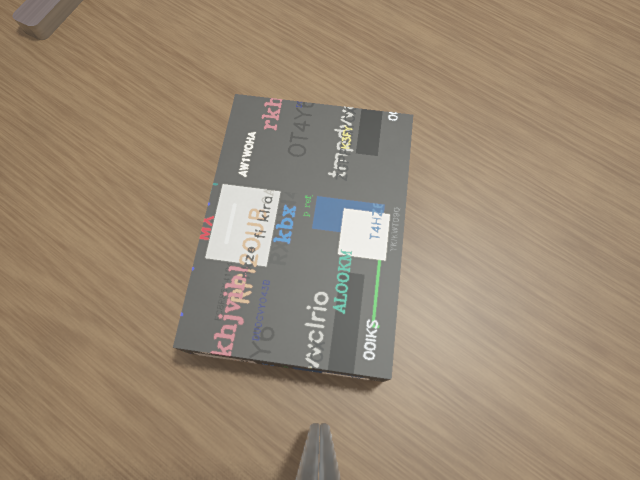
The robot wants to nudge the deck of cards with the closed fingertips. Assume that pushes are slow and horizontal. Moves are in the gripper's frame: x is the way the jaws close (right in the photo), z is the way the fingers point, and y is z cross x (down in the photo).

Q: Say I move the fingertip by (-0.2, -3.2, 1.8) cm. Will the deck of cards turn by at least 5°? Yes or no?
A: No

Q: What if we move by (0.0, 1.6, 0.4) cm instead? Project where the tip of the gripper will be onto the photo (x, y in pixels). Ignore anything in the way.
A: (318, 469)

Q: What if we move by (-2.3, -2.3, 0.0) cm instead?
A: (243, 354)
